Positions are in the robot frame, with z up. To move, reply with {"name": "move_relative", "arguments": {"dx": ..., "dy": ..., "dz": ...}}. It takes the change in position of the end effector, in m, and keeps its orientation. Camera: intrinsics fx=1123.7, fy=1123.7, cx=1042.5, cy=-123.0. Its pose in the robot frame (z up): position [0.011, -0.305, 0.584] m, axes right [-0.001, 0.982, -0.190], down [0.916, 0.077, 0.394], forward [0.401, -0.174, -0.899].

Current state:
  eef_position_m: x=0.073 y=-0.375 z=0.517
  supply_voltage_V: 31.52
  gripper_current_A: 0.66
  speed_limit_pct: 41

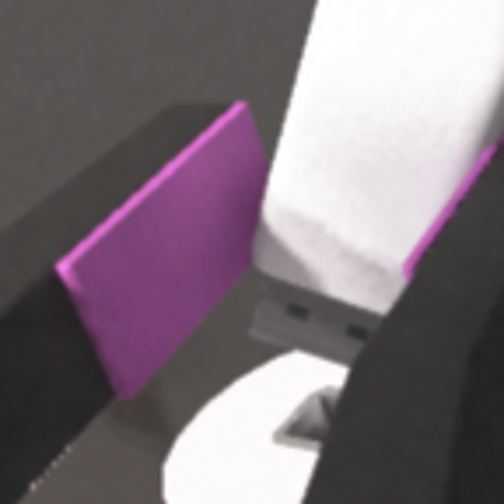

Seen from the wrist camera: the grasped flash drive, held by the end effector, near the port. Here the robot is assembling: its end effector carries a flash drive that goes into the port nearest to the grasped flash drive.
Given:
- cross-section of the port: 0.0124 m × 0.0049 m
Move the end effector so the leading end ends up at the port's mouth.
{"name": "move_relative", "arguments": {"dx": 0.011, "dy": 0.000, "dz": 0.000}}
